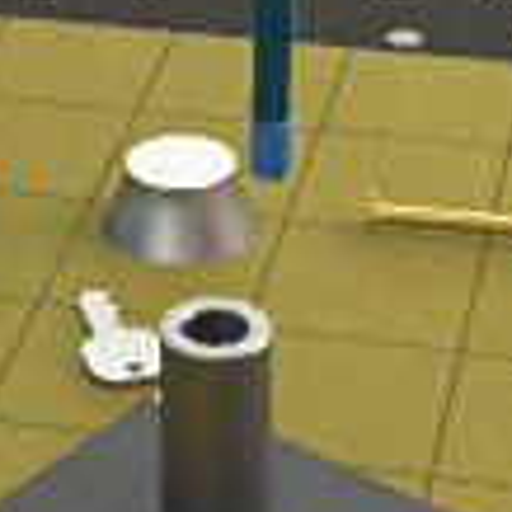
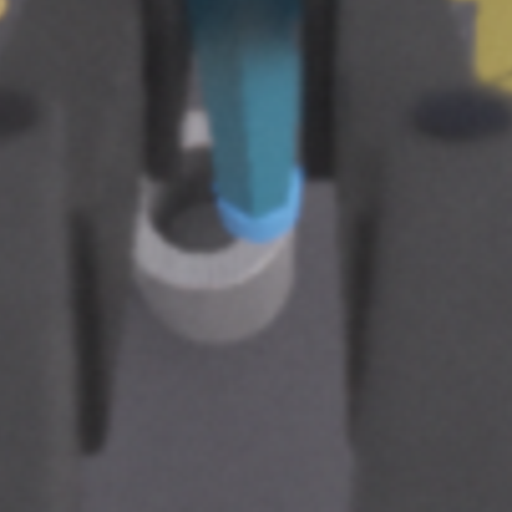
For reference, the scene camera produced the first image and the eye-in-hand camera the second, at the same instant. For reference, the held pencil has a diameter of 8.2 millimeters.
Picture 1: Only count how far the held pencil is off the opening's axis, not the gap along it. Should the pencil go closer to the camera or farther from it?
Closer

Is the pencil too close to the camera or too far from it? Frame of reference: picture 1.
Too far

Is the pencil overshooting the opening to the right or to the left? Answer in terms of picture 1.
right

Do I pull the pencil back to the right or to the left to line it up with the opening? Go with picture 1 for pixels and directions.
left
